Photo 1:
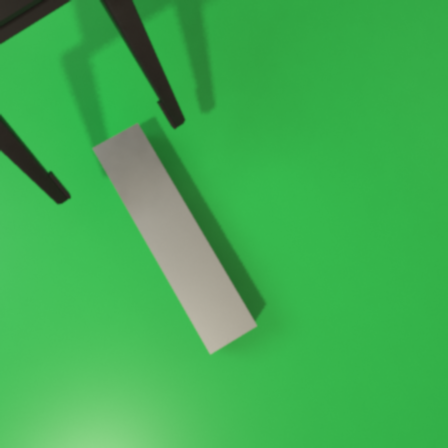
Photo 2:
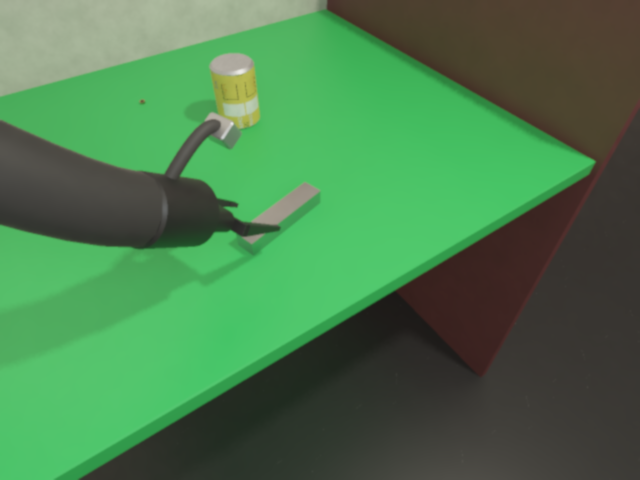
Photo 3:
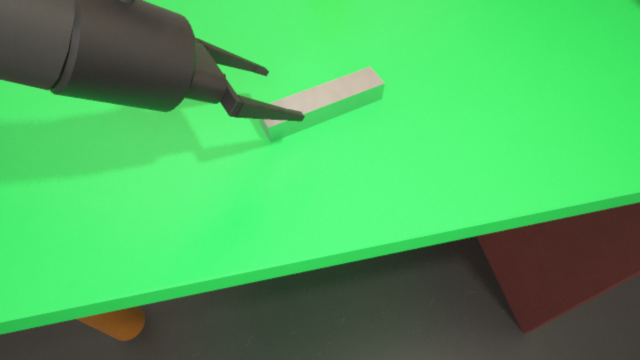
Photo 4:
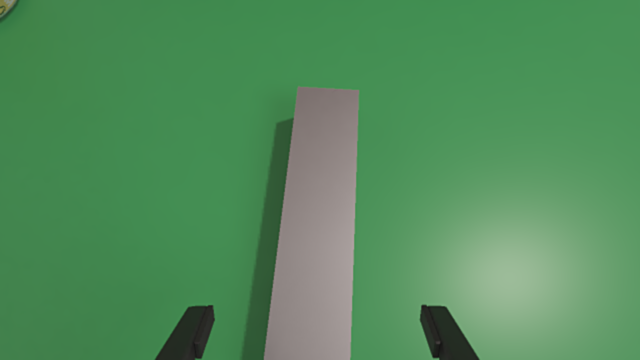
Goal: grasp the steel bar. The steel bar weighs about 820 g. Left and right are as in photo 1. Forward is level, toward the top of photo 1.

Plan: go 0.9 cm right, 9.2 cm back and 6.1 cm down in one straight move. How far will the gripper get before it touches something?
About 4.3 cm
